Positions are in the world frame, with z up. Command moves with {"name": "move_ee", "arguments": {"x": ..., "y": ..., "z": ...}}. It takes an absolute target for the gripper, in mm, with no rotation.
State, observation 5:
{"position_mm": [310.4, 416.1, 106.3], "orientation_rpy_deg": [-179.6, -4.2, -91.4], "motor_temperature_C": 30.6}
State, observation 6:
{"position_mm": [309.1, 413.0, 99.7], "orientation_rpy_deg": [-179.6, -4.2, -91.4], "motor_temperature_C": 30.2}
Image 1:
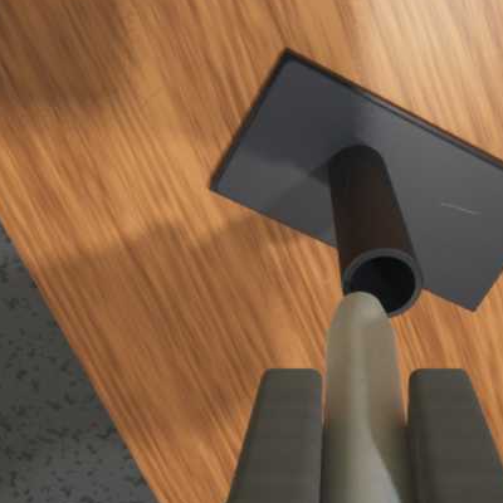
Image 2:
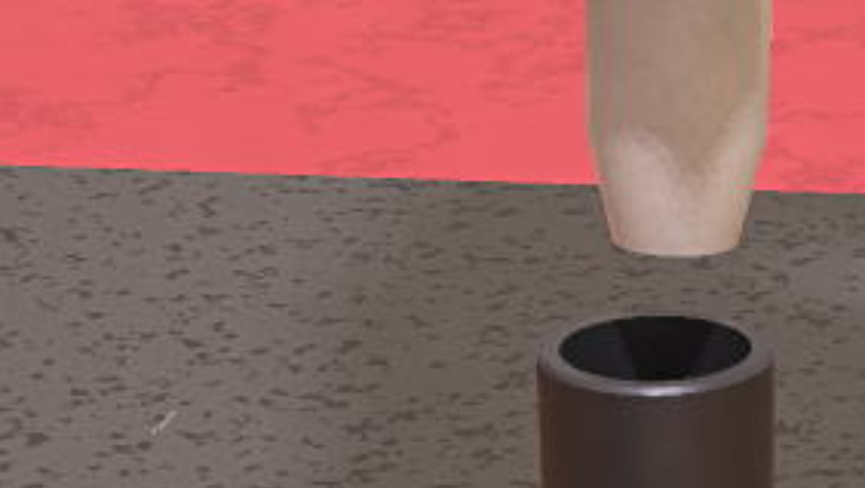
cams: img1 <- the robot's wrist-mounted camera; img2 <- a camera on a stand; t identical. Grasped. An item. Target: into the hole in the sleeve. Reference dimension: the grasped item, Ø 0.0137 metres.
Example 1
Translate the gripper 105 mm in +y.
{"name": "move_ee", "arguments": {"x": 309.1, "y": 518.0, "z": 99.7}}
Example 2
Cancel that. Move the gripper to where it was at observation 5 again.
{"name": "move_ee", "arguments": {"x": 310.4, "y": 416.1, "z": 106.3}}
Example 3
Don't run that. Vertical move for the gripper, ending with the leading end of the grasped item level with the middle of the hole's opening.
{"name": "move_ee", "arguments": {"x": 309.1, "y": 413.0, "z": 93.2}}
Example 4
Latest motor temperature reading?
30.2 C
